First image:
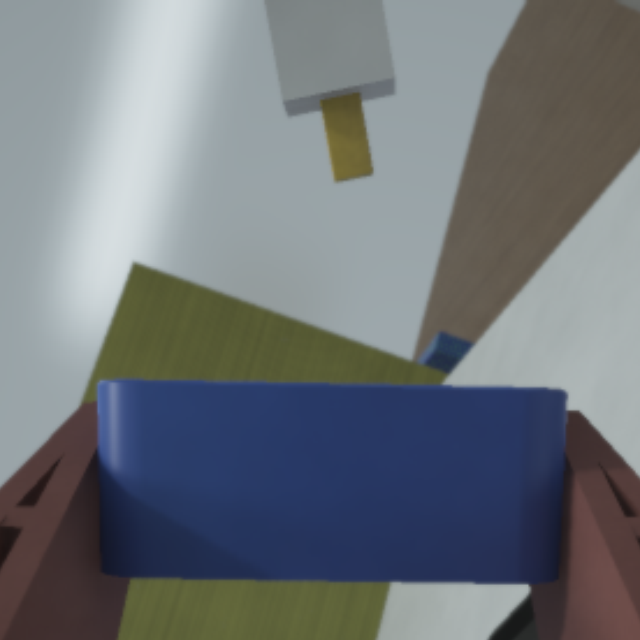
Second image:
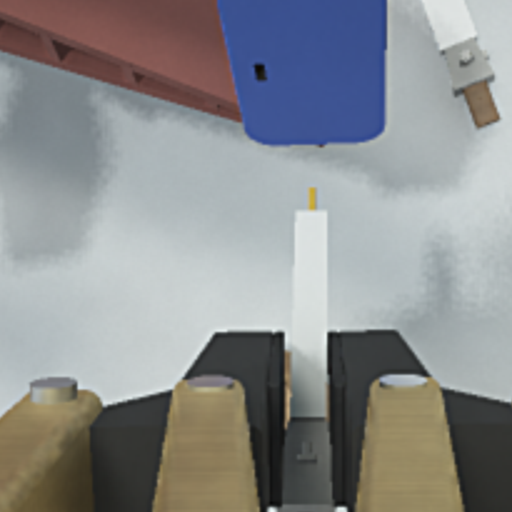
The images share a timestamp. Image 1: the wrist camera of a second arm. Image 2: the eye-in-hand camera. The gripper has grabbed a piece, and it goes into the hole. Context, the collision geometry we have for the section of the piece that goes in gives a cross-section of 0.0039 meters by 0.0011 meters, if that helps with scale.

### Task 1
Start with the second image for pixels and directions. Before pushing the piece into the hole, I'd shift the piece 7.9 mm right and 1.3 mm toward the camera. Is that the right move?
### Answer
Not yet. That move goes the wrong way. Swing the piece's rear end 11° away from the camera, pivoting on its tip. Turn it 3° counterclockwise, as seen from its rear end. Move the piece 7.9 mm left and 1.3 mm toward the camera. Then guide it straight in.
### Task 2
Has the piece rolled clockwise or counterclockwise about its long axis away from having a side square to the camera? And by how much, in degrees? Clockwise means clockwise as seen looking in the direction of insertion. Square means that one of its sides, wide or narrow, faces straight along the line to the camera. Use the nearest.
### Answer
Hard to tell from this view: probably between 27° clockwise and 12° counterclockwise. I'd look again from closer, or from another side.
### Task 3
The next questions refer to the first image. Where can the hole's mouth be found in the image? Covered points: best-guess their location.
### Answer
(330, 385)
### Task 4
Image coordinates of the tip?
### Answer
(353, 177)
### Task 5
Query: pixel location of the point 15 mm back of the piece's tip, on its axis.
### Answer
(324, 11)
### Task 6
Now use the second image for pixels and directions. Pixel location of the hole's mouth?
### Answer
(260, 72)
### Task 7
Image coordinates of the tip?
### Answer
(312, 195)
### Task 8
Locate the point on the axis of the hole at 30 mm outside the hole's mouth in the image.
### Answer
(256, 253)
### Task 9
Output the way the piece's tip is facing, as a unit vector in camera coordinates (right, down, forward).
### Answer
[0.03, -0.86, 0.50]
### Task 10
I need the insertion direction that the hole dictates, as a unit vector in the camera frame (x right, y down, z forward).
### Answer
[0.01, -0.95, 0.32]
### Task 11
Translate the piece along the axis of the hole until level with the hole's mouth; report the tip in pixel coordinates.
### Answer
(312, 78)
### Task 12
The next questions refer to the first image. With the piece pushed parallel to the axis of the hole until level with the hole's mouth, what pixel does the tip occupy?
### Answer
(349, 390)
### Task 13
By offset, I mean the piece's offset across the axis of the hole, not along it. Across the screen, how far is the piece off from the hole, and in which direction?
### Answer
1.9 mm to the right
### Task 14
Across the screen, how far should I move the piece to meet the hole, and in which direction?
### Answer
1.9 mm to the left
